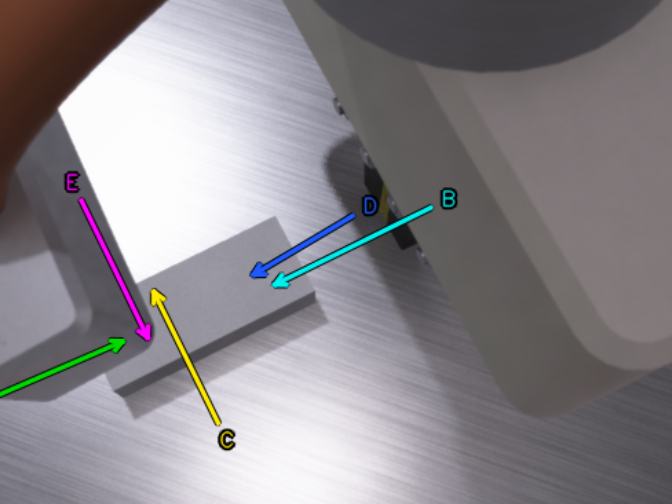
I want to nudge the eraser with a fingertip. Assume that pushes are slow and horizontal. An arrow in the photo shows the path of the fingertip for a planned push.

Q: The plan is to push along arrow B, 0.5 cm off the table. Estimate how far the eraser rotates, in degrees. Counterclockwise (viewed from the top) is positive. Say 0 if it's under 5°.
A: 0
